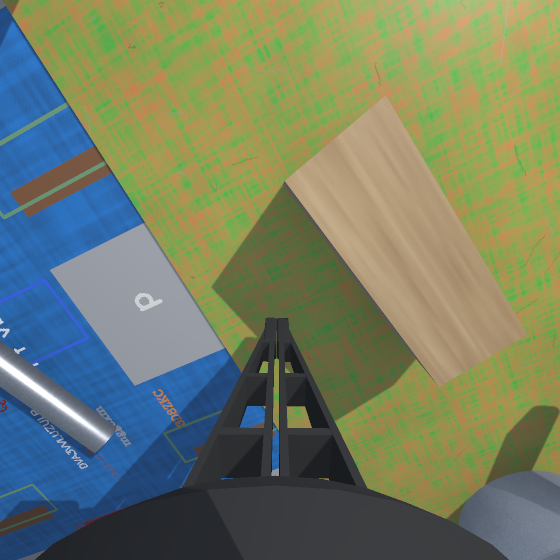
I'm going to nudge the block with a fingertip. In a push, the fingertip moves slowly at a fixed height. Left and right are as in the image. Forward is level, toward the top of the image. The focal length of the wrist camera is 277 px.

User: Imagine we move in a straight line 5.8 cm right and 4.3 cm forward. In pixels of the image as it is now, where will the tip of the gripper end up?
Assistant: (385, 252)

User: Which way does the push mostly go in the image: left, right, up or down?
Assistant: right

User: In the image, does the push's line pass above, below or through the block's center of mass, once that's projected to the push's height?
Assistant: Through it

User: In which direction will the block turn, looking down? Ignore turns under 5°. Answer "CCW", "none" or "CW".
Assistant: none
